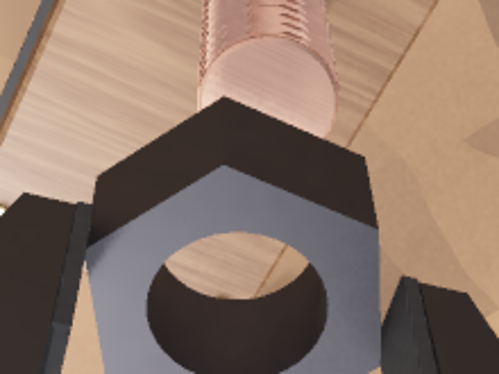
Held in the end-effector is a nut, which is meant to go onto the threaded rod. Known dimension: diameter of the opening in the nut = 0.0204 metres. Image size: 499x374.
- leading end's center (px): (236, 231)
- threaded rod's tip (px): (268, 104)
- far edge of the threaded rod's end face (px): (269, 163)
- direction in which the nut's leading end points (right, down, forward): [-0.01, -0.56, 0.83]
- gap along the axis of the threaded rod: 23.6 mm
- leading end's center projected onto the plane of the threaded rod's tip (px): (236, 143)
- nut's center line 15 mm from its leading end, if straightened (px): (236, 299)
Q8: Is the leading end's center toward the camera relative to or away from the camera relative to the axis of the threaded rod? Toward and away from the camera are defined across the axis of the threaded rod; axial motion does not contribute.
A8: away
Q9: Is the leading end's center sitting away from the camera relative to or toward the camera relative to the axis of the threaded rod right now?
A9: away
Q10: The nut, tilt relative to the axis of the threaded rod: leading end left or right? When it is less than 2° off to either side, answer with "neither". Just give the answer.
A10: neither
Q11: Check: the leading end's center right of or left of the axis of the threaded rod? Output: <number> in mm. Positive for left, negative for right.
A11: 4.5
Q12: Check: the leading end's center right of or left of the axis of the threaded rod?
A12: left
